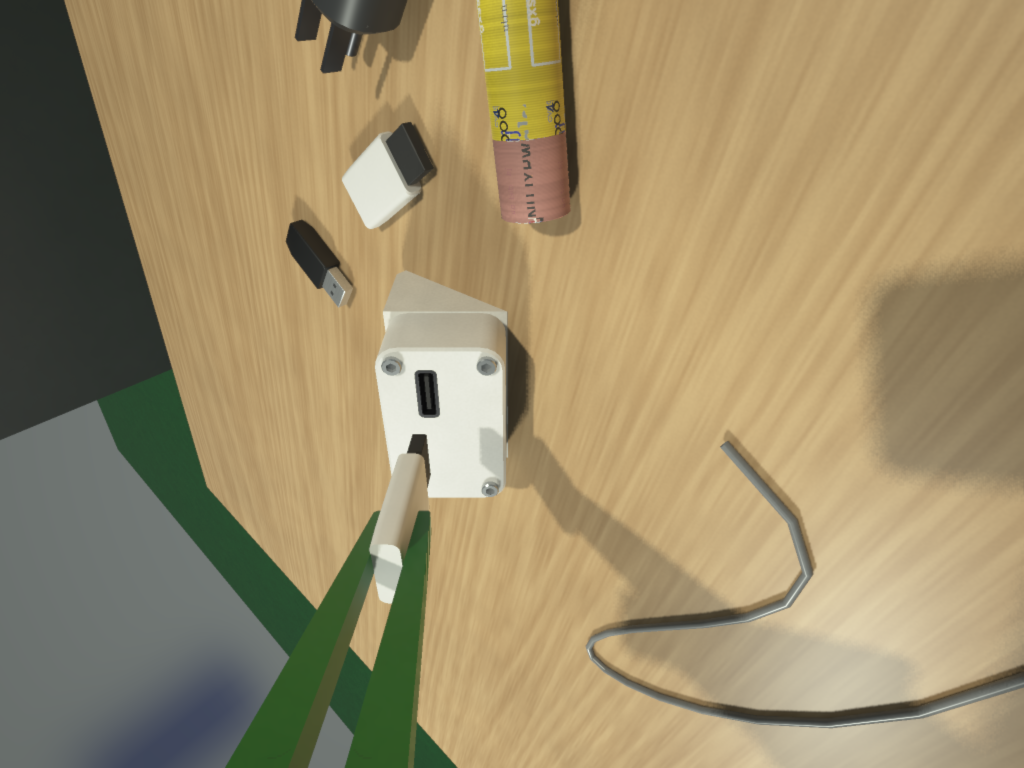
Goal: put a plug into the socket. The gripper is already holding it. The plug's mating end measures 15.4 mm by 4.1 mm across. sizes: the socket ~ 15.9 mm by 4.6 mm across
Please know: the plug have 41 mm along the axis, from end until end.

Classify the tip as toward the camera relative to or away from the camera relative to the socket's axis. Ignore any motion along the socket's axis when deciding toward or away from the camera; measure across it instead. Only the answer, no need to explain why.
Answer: away
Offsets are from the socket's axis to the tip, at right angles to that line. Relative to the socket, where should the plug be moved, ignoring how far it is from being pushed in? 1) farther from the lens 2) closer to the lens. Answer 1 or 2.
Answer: 2
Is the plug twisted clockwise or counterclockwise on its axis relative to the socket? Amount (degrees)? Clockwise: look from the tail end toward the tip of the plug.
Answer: 0.0°
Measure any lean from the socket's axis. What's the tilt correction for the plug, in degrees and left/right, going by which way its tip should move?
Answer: 3.3° left
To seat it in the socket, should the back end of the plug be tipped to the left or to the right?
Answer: right
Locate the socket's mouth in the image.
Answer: (427, 394)
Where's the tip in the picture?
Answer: (421, 454)
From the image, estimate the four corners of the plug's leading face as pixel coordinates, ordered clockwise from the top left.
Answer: (412, 433), (426, 433), (431, 475), (417, 474)
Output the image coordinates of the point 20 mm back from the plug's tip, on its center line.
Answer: (407, 506)
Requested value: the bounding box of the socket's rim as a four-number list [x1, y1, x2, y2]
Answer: [417, 373, 436, 414]
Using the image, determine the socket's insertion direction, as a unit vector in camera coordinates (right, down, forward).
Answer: [0.00, -0.57, 0.82]
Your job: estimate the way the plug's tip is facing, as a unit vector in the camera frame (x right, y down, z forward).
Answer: [0.06, -0.57, 0.82]
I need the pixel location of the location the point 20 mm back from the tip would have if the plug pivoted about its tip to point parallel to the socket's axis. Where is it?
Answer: (412, 506)
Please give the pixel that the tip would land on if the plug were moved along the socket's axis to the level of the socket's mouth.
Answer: (431, 403)
